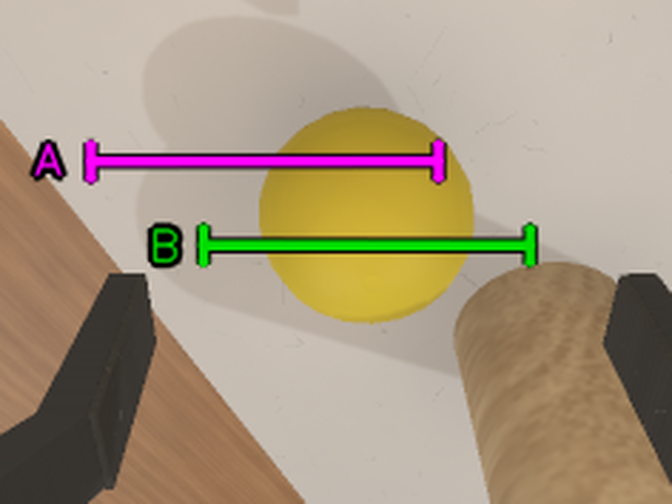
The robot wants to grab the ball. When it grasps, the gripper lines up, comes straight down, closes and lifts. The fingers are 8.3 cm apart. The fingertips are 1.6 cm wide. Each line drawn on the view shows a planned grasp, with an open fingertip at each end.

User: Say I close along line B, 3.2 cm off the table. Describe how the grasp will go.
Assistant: It's held firmly, and lifts cleanly.
